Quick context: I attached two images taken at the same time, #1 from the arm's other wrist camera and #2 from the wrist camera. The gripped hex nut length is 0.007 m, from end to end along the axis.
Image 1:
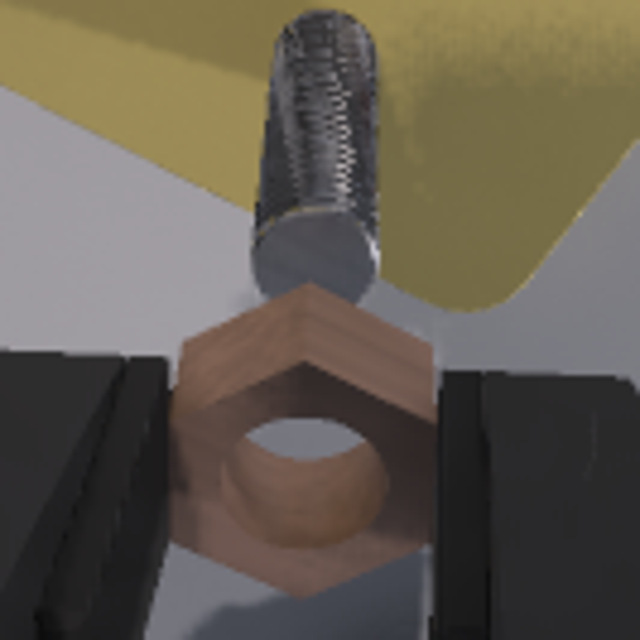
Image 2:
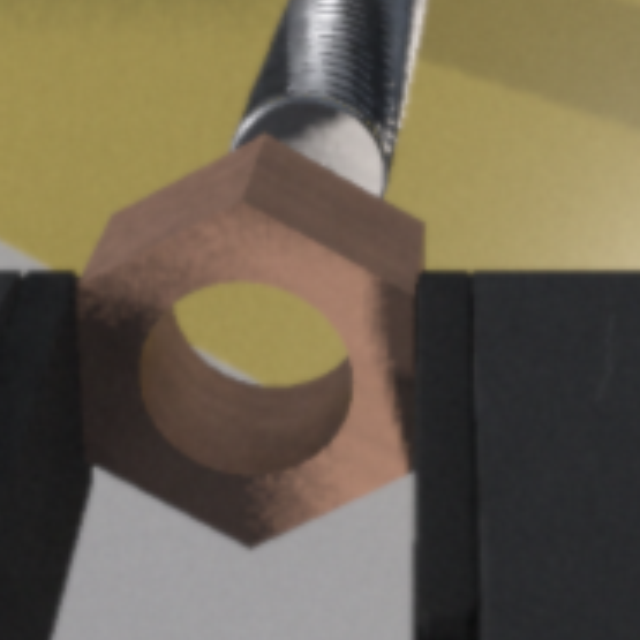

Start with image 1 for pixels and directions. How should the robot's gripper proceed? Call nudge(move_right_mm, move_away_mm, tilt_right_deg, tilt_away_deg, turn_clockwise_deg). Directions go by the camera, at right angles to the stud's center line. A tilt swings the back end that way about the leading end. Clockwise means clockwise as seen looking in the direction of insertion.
nudge(0.0, 0.1, 0, 0, 0)
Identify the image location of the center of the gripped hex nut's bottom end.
x=307, y=397
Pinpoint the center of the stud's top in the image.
x=314, y=266
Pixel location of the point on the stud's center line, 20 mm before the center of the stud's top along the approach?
x=302, y=494
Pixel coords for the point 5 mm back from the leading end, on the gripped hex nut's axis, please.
x=304, y=460
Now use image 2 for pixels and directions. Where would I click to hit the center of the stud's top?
x=307, y=172
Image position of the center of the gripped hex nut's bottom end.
x=270, y=297
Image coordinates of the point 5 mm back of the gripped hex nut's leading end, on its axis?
x=253, y=356
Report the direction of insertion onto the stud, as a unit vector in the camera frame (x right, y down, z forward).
[0.06, -0.27, 0.96]
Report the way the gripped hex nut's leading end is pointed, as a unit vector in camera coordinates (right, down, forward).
[0.05, -0.27, 0.96]
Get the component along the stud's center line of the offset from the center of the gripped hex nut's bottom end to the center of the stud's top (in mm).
13 mm
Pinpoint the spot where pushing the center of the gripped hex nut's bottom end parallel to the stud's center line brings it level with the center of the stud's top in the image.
x=307, y=174
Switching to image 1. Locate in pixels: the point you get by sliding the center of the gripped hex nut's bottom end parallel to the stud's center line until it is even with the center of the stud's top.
x=314, y=265
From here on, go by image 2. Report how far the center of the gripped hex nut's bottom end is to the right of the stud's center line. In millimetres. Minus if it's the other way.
0
